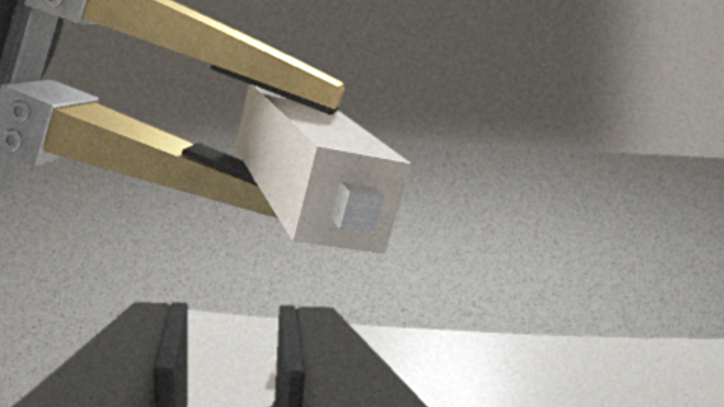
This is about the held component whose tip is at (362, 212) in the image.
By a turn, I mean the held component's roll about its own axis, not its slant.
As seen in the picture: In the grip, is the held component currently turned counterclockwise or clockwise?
counterclockwise
